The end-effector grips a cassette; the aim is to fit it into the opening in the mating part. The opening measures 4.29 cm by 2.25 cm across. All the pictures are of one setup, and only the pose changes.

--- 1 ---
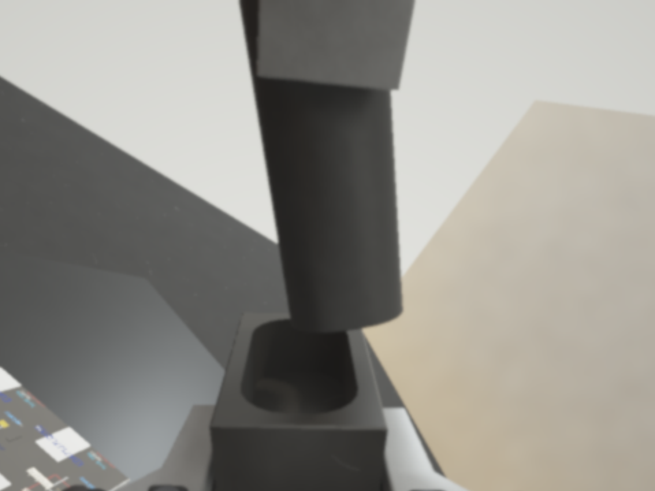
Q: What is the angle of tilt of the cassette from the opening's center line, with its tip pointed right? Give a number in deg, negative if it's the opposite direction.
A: 10
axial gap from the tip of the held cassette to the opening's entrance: 12.7 mm

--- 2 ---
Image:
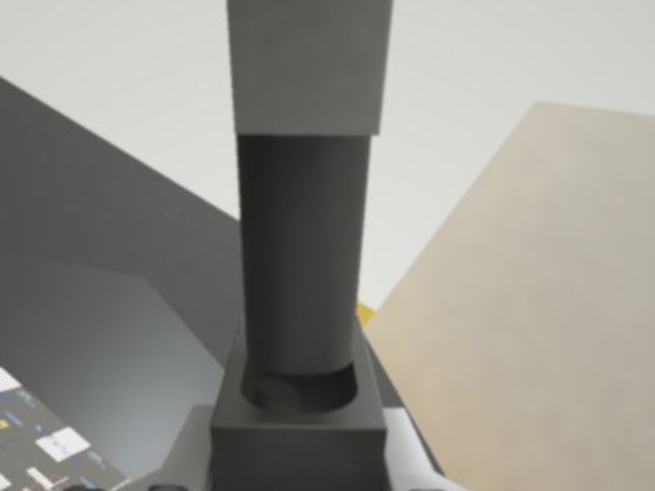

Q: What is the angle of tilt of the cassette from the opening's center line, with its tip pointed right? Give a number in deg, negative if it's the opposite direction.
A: 0
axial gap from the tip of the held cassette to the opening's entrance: 6.8 mm
